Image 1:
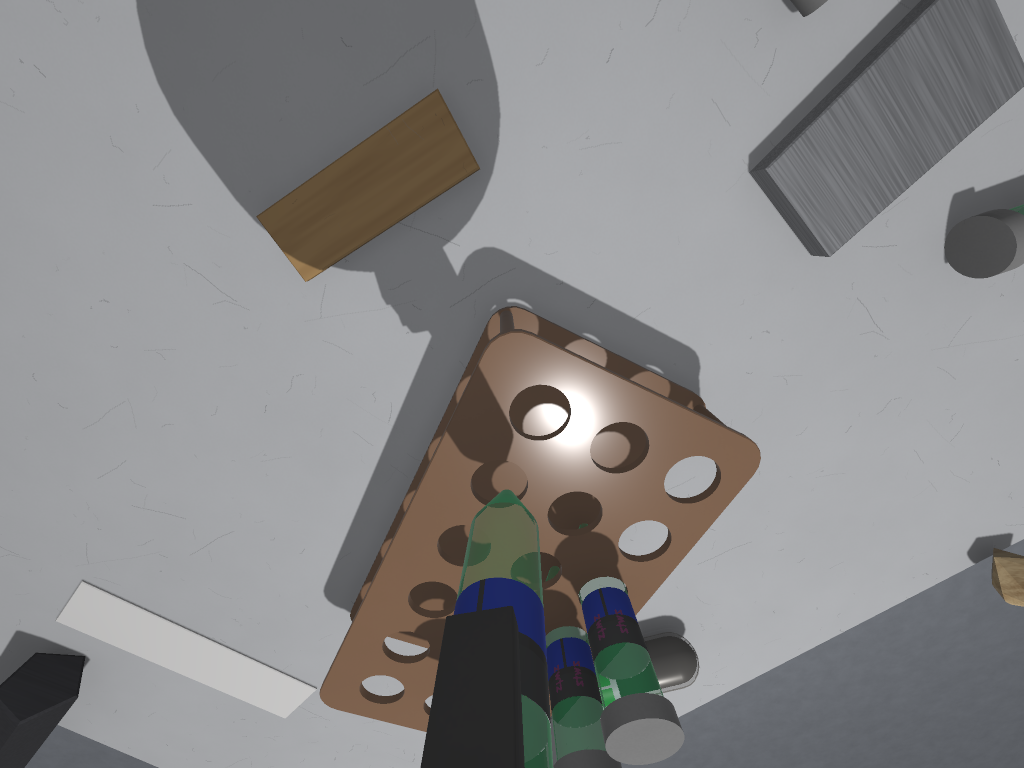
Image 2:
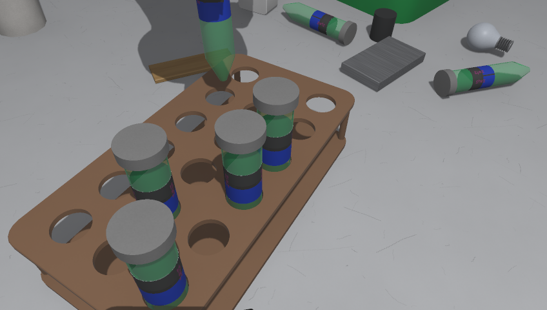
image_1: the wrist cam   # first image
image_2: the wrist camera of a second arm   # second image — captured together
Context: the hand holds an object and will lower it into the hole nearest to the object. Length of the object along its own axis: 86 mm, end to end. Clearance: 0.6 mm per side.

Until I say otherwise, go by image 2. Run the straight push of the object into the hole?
Not yet. Swing the object's back end 2° right and 4° towards the camera, pivoting on its leading end. Shift the object 3 mm left and 3 mm towards the camera. Then push it straight in.
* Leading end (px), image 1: (506, 495)
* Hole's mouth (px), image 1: (499, 484)
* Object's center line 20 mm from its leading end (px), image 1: (504, 539)
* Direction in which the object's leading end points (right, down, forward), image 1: [0.02, -0.31, 0.95]
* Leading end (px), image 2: (223, 79)
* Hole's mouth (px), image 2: (220, 96)
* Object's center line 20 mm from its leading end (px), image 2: (219, 51)
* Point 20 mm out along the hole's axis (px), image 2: (217, 70)
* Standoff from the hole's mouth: 11 mm
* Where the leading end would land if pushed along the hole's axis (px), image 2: (224, 92)
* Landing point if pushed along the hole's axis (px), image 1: (506, 475)
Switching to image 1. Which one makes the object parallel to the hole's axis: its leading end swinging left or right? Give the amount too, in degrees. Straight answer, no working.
3° left
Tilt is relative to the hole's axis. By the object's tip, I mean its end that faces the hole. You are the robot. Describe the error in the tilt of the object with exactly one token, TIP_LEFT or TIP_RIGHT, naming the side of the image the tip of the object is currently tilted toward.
TIP_RIGHT
